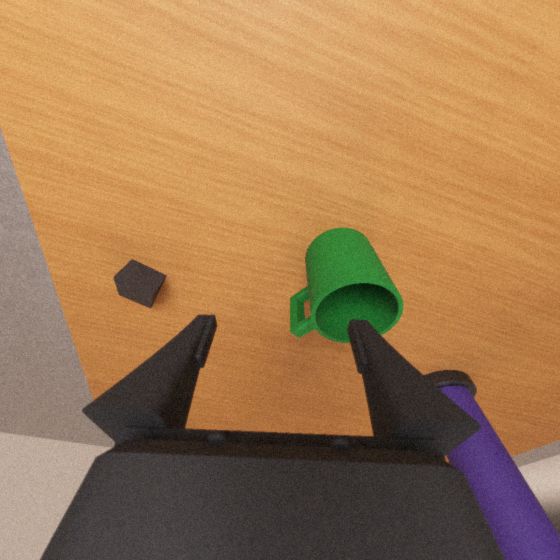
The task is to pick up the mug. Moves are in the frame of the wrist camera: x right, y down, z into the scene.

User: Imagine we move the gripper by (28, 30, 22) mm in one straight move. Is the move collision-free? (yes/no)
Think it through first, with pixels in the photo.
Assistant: Path of the gripper's tip: (282, 322) to (328, 366)
Height above the table: 128 mm to 128 mm
Nothing is in the way.
Answer: yes
